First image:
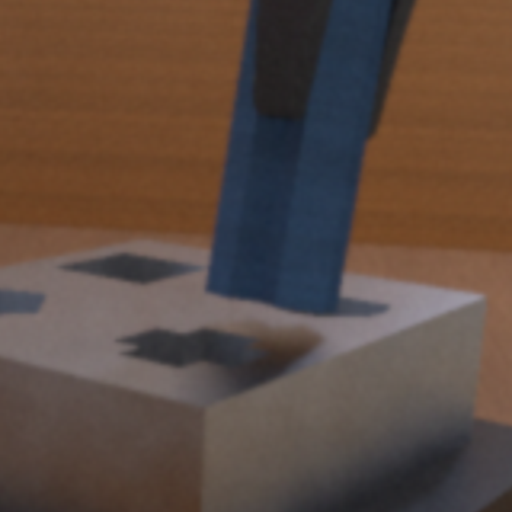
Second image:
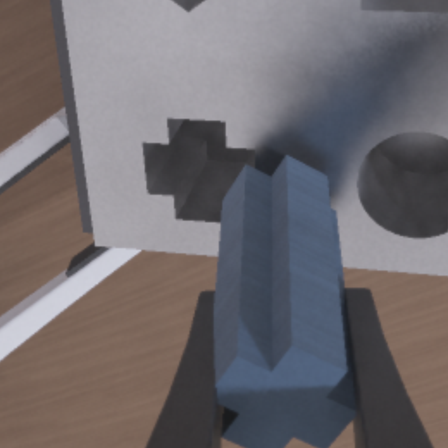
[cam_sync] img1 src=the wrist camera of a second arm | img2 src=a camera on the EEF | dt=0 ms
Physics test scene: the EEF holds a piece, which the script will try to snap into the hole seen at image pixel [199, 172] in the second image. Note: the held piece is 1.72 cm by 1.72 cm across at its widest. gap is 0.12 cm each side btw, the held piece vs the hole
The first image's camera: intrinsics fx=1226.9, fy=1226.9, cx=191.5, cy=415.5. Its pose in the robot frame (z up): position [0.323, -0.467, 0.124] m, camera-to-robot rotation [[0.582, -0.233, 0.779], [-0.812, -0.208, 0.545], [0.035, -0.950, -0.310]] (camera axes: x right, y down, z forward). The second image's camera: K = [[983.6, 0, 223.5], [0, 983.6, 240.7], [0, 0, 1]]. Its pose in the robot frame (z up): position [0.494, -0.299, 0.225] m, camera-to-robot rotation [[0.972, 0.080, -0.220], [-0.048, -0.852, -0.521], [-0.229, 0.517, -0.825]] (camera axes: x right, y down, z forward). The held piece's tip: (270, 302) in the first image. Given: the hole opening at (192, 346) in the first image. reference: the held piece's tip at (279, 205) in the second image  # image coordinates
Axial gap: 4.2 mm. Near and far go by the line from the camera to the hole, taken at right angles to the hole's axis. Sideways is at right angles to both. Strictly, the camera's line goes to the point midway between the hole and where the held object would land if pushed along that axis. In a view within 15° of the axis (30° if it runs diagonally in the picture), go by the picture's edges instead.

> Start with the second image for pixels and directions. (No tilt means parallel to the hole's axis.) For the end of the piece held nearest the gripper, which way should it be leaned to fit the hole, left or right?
left

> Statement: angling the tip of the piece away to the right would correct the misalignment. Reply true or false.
true

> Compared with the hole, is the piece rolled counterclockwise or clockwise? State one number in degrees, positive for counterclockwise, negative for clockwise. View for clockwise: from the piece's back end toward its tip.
-32

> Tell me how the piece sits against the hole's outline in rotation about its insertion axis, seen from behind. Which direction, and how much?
Clockwise, 32 degrees

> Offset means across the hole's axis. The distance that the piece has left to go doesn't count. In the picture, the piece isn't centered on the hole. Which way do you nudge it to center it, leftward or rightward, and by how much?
Leftward, 14.5 mm

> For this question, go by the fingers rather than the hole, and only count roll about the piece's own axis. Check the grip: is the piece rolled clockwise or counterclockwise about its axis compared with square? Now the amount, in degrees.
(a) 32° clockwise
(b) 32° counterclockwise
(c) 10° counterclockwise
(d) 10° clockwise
a

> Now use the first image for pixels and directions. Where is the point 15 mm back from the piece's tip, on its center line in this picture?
(288, 194)

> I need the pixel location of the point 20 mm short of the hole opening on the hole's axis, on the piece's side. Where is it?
(198, 196)

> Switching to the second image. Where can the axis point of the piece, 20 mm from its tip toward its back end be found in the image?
(280, 273)

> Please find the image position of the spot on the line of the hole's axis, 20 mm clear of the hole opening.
(166, 232)

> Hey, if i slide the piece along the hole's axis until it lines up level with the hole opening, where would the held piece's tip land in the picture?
(284, 193)

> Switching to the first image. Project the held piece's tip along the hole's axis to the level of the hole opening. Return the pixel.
(269, 331)

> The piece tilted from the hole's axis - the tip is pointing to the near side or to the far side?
Near side

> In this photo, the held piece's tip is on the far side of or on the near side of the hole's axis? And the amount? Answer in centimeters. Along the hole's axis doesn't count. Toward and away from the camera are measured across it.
Far side, 1.06 cm

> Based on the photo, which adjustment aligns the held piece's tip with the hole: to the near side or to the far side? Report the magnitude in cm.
Near side, 1.06 cm
